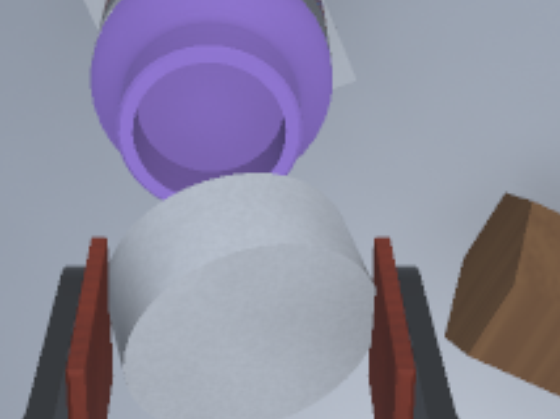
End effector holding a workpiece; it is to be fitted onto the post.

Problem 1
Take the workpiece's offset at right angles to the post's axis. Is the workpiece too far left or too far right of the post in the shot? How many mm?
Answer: Right, 3.1 mm
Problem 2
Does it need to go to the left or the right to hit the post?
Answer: left
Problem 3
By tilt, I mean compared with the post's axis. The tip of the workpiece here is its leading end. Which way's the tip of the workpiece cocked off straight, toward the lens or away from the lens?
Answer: Toward
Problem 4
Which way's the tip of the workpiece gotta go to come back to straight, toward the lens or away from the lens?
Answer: Away
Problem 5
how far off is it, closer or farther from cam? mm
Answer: farther, 1.9 mm
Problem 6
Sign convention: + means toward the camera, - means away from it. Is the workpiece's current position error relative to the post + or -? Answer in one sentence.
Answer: The error is -.
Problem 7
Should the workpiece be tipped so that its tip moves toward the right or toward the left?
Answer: Its tip should move toward the right.
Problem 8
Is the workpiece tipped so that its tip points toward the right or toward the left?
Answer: Its tip points toward the left.
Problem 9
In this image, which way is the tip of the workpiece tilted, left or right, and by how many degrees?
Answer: Left, 15 degrees
